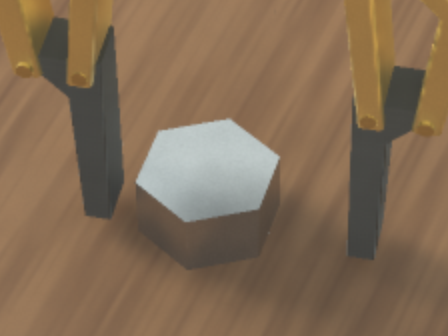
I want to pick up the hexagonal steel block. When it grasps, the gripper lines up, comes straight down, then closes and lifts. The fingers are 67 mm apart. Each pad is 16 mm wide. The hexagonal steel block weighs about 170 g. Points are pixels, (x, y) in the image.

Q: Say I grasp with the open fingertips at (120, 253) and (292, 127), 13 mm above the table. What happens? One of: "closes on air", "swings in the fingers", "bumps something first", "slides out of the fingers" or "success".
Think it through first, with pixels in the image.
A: Way in: clear.
The fingers overlap it by 7 mm from their tips.
Width at the pads: 35 mm
Once gripped, the pads press on it head-on.
Weight: about 170 g
Center of mass: (208, 193), 0 mm horizontally from the middle of where it's gripped
The pads can hold that.
Answer: success
